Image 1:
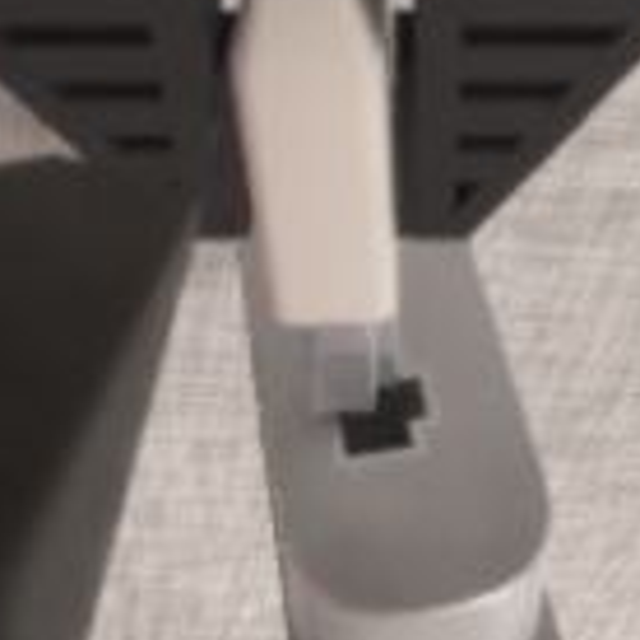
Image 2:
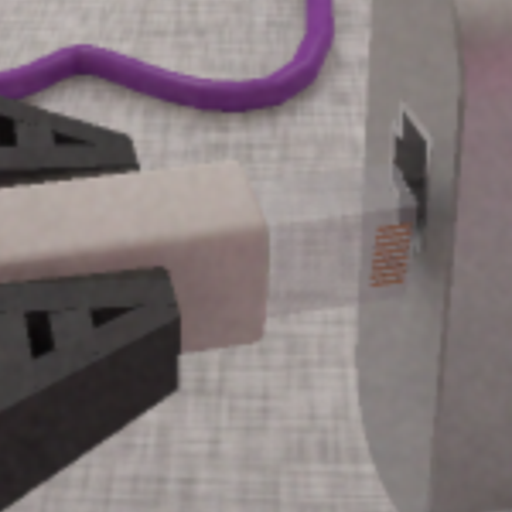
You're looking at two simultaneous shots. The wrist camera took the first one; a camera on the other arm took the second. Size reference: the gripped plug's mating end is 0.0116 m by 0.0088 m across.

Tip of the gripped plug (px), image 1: [345, 369]
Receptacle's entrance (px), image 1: [370, 405]
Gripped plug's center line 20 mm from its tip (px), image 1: [331, 232]
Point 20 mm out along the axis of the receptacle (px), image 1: [366, 271]
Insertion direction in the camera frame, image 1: [0.00, 0.72, 0.69]
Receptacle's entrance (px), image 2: [412, 182]
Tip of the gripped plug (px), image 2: [401, 230]
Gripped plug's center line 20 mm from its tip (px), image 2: [200, 258]
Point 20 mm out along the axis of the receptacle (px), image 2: [209, 204]
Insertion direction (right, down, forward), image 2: [0.96, -0.09, 0.25]
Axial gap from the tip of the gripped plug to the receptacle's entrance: 1 mm
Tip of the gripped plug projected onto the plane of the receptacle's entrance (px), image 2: [416, 228]
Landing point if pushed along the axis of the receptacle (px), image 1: [346, 378]

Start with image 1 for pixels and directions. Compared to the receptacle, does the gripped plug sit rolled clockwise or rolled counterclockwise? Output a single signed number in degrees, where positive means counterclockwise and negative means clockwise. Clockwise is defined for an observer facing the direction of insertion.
-11

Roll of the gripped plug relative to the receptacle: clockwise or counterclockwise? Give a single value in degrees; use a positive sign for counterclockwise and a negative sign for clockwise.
-11

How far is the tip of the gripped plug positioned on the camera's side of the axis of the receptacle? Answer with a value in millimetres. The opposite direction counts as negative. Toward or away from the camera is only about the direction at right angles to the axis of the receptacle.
-4

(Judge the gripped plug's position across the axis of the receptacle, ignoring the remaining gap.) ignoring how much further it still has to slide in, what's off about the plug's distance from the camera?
it's too far

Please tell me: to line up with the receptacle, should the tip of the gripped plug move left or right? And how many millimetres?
2 mm right

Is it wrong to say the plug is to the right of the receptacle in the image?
Yes

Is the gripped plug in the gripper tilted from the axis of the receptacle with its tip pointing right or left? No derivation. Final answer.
Right

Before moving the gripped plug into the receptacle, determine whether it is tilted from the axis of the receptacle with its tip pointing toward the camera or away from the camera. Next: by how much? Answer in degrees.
0°
